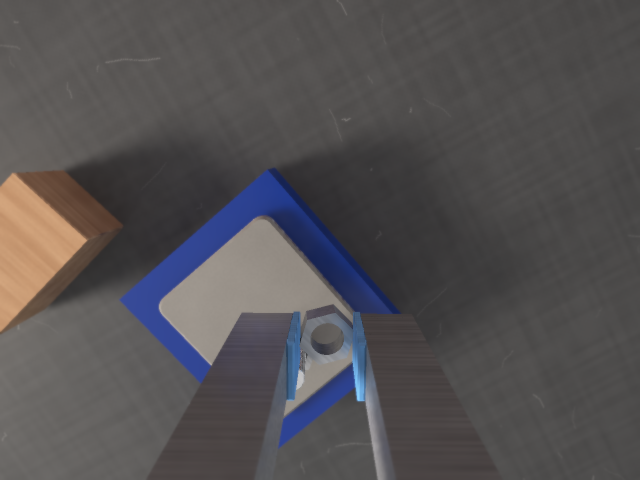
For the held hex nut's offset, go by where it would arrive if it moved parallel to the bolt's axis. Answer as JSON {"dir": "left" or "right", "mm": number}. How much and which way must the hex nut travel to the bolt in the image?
{"dir": "left", "mm": 9}
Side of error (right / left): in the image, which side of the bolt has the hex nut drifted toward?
Right
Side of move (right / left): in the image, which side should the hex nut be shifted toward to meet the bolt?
Left
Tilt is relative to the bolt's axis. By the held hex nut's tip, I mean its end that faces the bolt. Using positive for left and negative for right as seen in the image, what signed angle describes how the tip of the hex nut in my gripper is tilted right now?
4°
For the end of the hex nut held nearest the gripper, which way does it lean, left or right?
right
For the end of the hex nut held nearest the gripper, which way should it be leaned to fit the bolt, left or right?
left
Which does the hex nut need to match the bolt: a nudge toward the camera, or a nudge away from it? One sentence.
It needs a nudge away from the camera.
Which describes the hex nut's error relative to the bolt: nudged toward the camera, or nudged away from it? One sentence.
It's nudged toward the camera.
